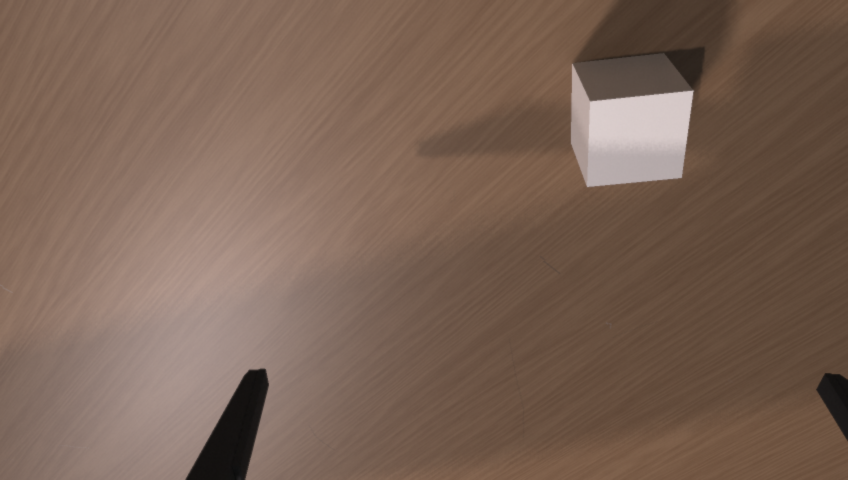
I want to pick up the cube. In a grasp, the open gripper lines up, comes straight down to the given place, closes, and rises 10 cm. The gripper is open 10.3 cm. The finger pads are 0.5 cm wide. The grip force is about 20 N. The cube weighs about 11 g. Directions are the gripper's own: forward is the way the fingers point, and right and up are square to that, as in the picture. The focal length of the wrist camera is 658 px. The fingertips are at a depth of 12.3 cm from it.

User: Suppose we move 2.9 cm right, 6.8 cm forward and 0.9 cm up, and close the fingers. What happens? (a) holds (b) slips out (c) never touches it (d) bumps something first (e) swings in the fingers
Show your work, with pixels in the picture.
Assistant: Open fingertips: (425, 155) and (820, 158)
Their height above the table: 1.3 cm
Way in: clear.
The fingers overlap it by 1.0 cm from their tips.
Width at the pads: 2.3 cm
Once gripped, the pads press on it head-on.
Weight: about 11 g
Center of mass: (625, 119), 1.1 cm horizontally from the middle of where it's gripped
The pads can hold that.
Answer: a
